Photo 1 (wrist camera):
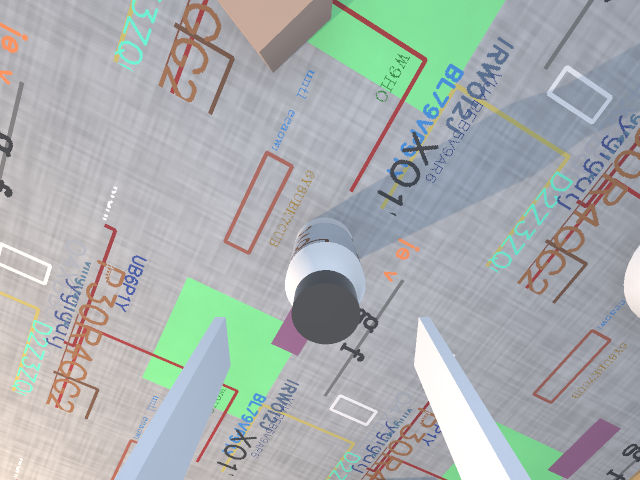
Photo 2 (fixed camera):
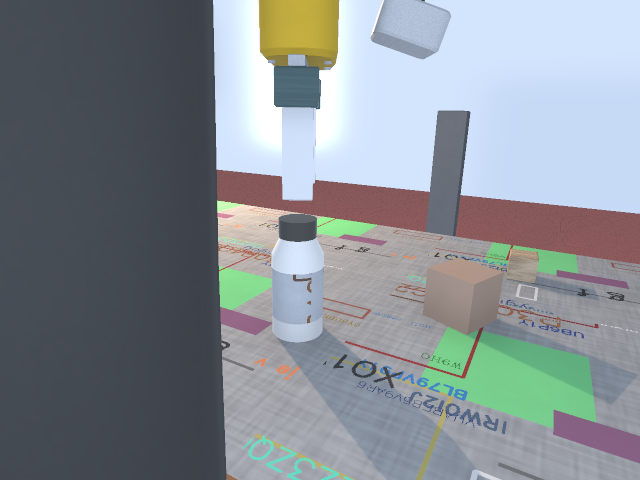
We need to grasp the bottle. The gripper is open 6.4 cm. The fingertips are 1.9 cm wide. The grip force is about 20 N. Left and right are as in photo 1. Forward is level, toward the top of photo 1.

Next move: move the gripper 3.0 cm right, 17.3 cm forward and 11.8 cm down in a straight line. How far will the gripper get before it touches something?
About 12.7 cm
